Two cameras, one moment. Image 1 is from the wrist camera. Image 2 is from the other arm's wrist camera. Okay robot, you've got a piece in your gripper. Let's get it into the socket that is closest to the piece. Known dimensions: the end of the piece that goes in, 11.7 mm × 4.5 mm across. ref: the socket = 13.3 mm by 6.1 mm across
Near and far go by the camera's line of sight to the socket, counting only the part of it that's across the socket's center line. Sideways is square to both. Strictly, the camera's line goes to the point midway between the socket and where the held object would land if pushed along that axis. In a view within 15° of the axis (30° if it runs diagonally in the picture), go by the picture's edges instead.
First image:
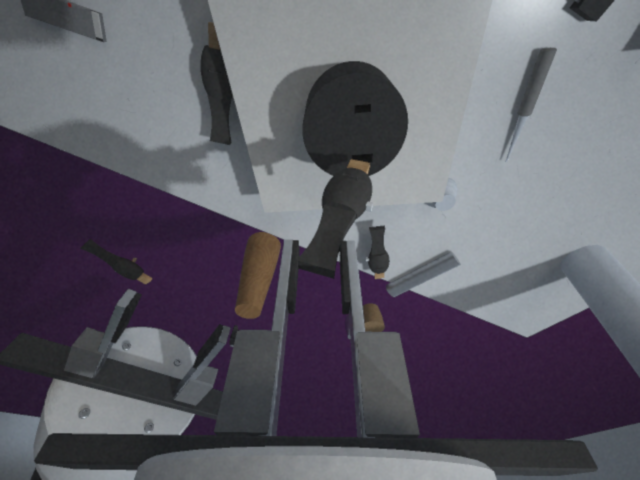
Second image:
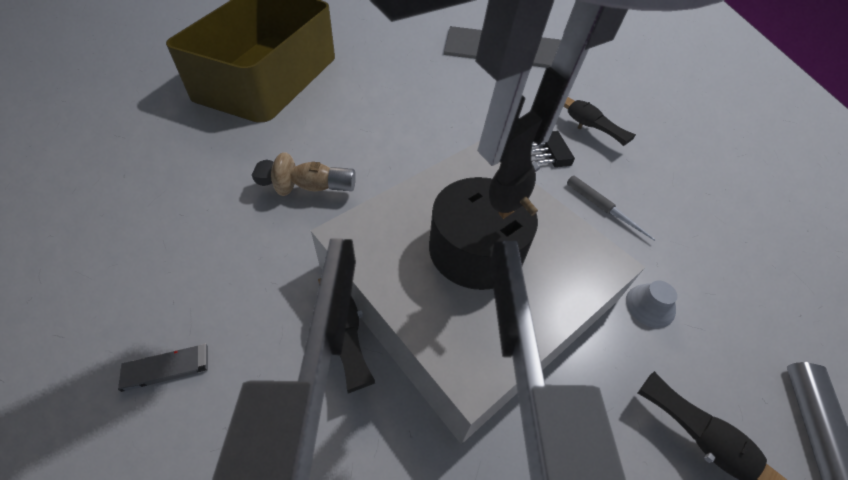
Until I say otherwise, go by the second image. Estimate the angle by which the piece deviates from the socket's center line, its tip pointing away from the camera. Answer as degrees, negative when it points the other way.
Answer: 20
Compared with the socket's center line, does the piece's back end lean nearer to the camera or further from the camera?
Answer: nearer
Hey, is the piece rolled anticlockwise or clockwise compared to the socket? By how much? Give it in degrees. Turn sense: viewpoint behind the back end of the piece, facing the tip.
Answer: 6 degrees clockwise
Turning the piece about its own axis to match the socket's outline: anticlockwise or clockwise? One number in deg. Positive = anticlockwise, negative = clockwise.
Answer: 6
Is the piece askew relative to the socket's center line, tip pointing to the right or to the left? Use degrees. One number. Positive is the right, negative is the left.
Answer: 4
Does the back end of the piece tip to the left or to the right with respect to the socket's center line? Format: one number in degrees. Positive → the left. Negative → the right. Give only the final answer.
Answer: 4
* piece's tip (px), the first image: (360, 164)
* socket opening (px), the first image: (361, 159)
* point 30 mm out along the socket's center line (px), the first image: (367, 182)
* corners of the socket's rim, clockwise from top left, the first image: (351, 155), (372, 153), (372, 162), (351, 164)
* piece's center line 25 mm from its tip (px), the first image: (349, 189)
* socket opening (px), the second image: (511, 228)
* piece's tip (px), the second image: (509, 210)
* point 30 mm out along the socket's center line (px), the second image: (523, 192)
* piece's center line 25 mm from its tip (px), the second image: (511, 190)
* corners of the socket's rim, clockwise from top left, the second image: (499, 230), (515, 219), (522, 226), (507, 236)
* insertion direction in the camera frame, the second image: [-0.05, 0.61, 0.79]
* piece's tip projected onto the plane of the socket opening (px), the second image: (504, 226)
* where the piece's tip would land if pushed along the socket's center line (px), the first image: (357, 154)
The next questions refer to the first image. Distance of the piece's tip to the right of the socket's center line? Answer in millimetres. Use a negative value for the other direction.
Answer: -1.8
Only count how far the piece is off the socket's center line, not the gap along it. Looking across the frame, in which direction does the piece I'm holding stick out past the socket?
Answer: To the left.
